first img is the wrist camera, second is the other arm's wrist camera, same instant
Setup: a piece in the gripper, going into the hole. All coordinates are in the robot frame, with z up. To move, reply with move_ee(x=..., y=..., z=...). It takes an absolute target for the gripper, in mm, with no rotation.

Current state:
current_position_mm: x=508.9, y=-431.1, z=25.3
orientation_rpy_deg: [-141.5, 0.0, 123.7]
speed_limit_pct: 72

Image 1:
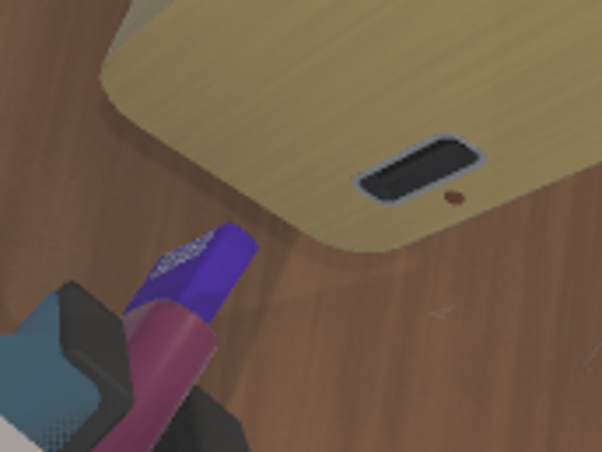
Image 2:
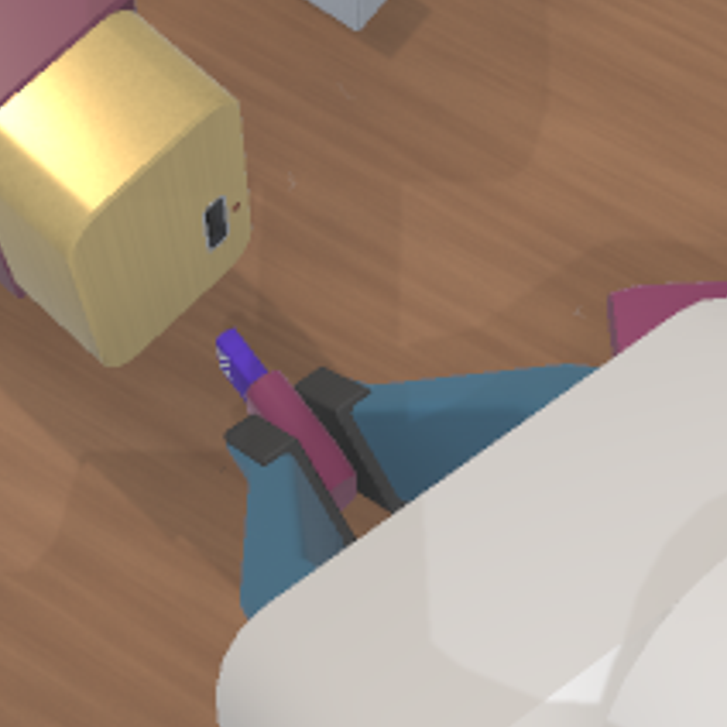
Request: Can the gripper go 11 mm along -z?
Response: move_ee(x=508.9, y=-431.1, z=14.3)

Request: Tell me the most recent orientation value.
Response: [-141.5, 0.0, 123.7]
